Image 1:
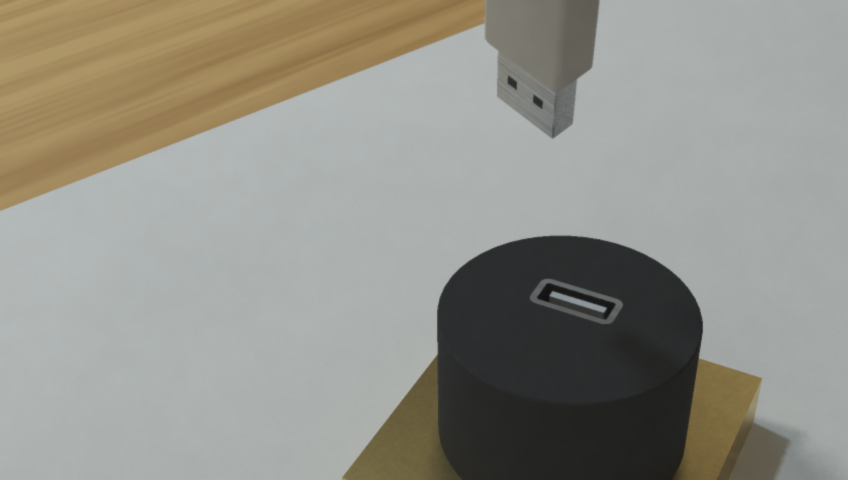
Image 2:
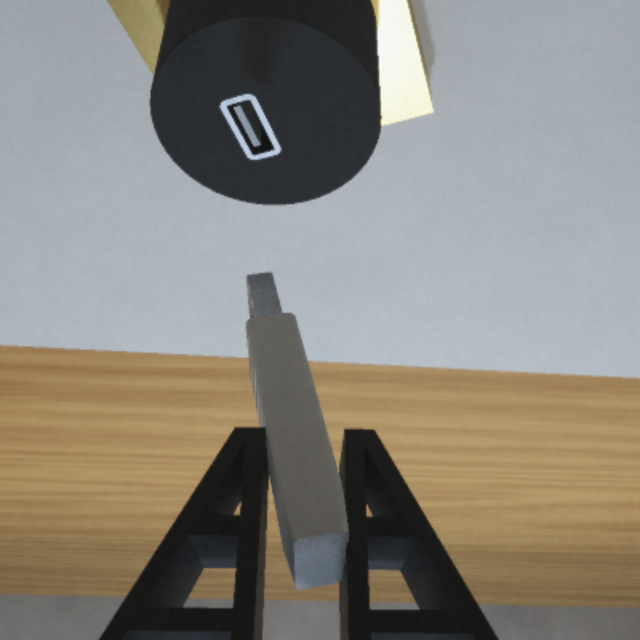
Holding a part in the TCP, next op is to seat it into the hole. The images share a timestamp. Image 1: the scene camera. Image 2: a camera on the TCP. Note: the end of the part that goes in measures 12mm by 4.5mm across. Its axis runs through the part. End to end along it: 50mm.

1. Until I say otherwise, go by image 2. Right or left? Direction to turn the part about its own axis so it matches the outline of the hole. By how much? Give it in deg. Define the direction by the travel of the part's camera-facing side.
20.4 deg left
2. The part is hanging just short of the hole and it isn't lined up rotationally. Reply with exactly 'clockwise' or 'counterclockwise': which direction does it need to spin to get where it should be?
counterclockwise
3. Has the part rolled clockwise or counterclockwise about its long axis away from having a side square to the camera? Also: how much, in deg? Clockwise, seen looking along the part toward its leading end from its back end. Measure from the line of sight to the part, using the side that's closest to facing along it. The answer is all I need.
6.6 deg clockwise
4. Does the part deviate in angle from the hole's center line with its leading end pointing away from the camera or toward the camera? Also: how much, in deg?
13.7 deg away
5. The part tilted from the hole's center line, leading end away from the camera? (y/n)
Yes
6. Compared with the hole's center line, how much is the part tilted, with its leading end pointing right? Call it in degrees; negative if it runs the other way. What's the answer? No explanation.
-10.8
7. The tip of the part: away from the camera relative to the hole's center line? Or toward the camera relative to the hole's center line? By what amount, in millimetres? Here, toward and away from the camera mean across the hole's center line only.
7.6 mm away
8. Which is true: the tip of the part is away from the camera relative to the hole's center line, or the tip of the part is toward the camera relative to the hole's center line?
Away
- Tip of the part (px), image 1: (534, 110)
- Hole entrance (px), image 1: (576, 301)
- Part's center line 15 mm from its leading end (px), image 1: (538, 38)
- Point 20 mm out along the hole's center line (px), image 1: (583, 200)
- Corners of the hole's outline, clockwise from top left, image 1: (547, 282), (616, 303), (606, 320), (535, 298)
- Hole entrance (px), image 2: (251, 128)
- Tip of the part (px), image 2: (260, 299)
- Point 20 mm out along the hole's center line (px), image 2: (244, 206)
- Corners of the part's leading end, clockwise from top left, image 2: (245, 274), (272, 270), (275, 323), (250, 326)
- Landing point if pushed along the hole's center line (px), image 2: (270, 162)
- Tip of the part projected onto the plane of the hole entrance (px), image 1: (526, 287)
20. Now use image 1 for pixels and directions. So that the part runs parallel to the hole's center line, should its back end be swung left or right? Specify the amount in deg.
1.0 deg left
